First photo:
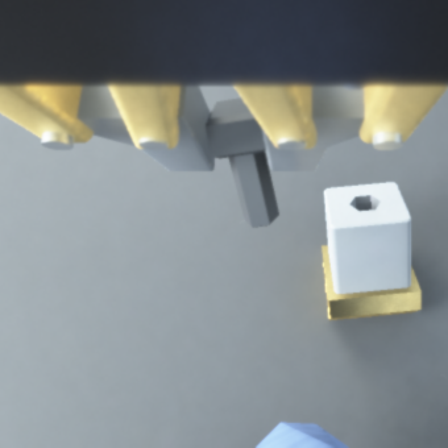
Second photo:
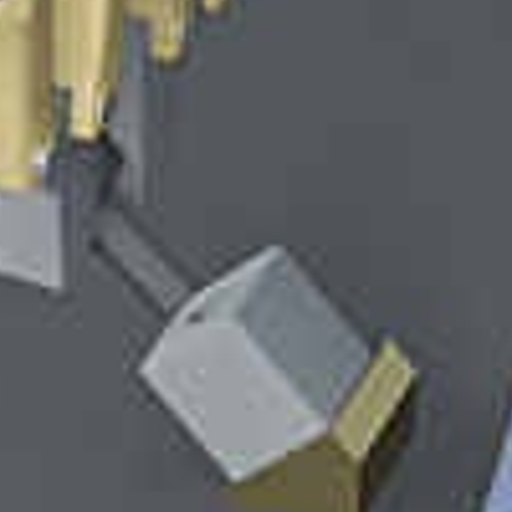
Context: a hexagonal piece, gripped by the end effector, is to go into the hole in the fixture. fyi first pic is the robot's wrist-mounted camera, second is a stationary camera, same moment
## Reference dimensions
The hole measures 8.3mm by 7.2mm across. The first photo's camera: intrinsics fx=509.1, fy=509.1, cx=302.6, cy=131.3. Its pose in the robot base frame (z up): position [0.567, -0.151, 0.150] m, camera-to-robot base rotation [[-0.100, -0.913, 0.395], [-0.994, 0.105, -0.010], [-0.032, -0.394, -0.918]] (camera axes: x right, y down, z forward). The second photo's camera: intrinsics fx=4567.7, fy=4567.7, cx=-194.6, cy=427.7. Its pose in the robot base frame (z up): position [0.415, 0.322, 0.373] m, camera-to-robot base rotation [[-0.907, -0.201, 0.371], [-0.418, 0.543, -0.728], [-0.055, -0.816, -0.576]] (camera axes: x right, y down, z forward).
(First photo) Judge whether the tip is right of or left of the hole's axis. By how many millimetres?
24 mm left

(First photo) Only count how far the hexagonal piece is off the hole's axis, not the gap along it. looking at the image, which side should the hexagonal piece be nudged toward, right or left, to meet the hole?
right

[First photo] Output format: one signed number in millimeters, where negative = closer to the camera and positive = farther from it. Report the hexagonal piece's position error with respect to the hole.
-18

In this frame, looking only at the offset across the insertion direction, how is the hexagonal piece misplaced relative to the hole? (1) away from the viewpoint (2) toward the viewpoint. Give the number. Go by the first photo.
2

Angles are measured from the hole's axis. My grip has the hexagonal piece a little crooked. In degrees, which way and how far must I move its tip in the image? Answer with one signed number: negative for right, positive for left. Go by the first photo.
5°

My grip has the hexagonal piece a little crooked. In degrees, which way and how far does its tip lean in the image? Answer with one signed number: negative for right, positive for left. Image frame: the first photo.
-5°

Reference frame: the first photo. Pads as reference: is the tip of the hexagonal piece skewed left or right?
right
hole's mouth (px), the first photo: (365, 202)
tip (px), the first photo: (262, 218)
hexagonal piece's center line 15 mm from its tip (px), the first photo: (247, 157)
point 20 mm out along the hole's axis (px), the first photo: (362, 131)
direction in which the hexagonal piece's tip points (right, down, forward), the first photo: [0.17, 0.90, 0.41]
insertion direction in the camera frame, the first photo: [0.08, 0.91, 0.41]
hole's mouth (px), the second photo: (208, 306)
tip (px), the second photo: (182, 297)
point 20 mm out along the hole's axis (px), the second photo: (115, 197)
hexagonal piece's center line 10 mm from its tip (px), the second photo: (130, 243)
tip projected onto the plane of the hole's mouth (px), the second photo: (228, 351)
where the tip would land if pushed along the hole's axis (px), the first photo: (267, 253)

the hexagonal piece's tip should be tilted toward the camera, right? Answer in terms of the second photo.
yes
